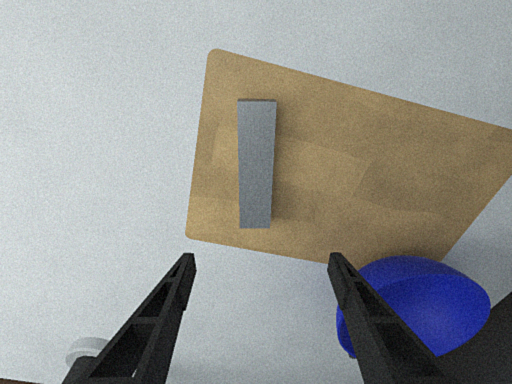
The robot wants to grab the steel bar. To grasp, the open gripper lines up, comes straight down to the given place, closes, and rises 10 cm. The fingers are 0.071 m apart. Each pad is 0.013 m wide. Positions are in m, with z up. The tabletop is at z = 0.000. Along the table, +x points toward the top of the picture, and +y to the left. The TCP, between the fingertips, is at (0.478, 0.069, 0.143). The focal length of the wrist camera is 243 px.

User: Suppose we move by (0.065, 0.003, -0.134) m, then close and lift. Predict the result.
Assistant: It swings in the fingers, since they grip too far from its center of mass.

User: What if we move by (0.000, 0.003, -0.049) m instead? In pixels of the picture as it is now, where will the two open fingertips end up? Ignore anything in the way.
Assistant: (205, 211) and (305, 211)

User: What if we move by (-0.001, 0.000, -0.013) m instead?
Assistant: (200, 246) and (322, 246)

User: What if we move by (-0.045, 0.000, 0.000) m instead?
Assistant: (204, 315) and (317, 315)

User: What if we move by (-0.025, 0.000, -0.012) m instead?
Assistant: (204, 277) and (317, 276)
